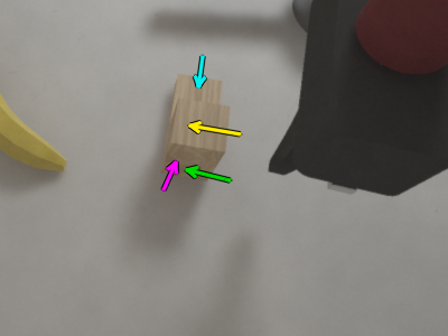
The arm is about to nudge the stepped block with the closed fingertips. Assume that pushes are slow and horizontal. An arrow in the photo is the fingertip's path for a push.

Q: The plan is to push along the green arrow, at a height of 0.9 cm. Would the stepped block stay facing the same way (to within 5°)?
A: No.
